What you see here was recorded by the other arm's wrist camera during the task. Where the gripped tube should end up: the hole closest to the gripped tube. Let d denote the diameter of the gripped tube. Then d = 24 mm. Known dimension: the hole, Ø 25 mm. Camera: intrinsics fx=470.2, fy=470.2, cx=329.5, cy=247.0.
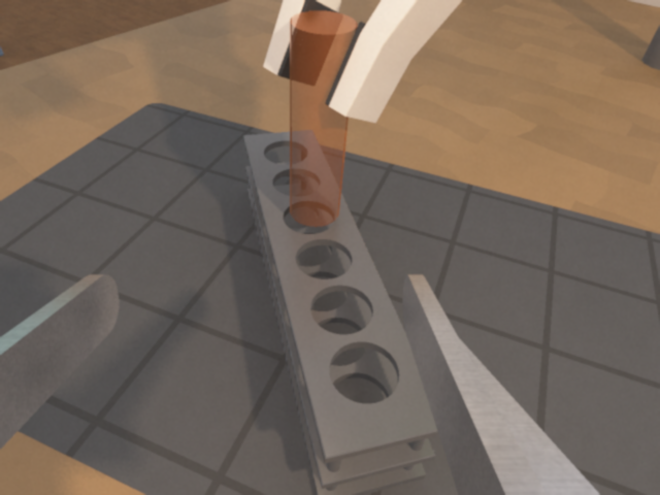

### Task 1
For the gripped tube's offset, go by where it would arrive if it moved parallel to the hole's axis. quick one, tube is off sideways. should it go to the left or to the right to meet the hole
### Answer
to the left
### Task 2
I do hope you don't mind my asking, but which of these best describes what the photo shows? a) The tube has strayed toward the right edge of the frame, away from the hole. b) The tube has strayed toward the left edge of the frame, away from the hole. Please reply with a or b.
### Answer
a
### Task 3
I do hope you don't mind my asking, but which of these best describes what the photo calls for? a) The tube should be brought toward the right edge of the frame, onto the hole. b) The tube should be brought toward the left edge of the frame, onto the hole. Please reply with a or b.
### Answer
b
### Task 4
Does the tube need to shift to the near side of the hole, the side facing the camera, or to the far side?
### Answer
near
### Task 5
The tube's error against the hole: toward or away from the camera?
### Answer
Away
